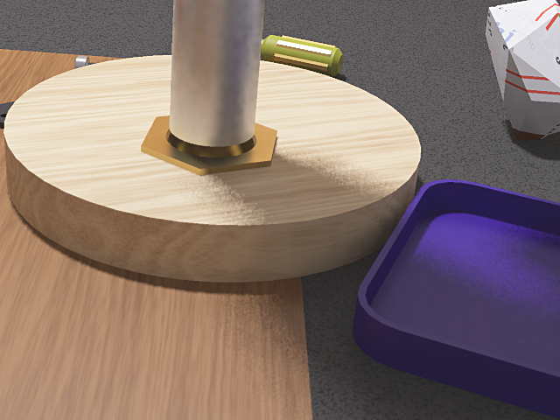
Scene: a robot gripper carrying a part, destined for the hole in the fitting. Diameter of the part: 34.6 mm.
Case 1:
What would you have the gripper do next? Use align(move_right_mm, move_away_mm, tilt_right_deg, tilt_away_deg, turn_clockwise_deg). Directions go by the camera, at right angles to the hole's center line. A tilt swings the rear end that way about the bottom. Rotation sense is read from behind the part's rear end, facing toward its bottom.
align(0.0, 0.0, 0, 0, 0)
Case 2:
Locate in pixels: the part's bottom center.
(212, 128)
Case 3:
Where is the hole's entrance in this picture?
(211, 137)
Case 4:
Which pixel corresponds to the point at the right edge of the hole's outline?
(254, 140)
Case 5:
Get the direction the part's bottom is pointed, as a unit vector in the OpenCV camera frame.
[-0.09, 0.88, 0.47]
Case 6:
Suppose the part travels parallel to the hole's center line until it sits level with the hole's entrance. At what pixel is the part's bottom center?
(211, 137)
